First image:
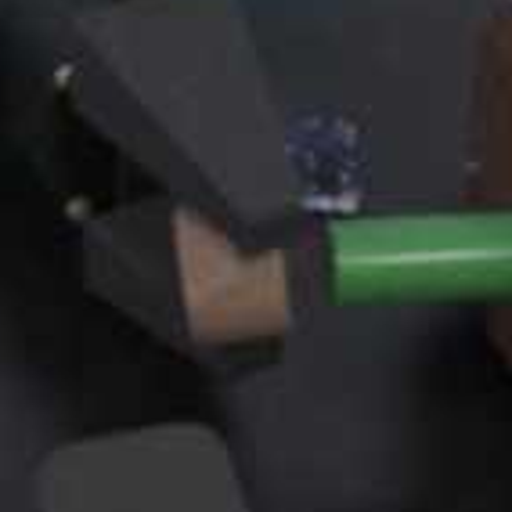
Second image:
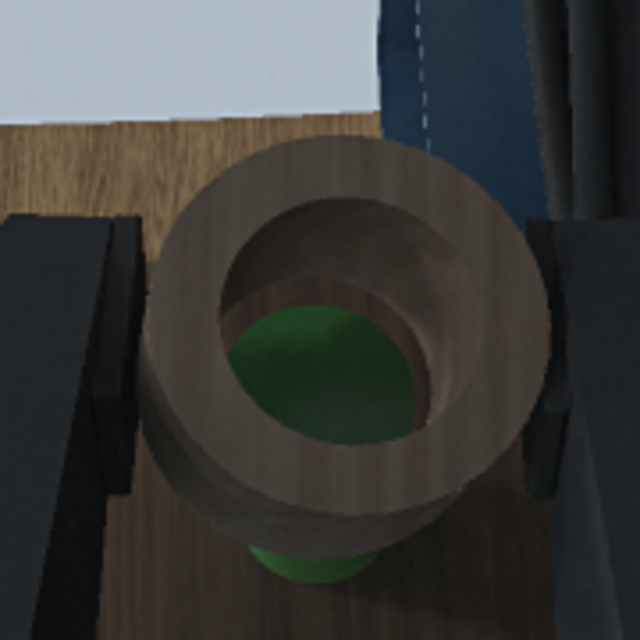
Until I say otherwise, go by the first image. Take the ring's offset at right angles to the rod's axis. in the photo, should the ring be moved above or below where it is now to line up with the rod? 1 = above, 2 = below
2

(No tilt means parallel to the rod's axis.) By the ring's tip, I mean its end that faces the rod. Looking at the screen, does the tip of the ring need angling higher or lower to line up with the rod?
Lower

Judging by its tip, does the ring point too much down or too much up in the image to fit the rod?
up

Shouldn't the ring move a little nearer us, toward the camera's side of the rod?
Yes

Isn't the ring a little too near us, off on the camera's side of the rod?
No

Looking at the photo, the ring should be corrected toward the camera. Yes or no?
Yes

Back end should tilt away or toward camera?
toward

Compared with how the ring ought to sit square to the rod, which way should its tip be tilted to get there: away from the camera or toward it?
Away from the camera
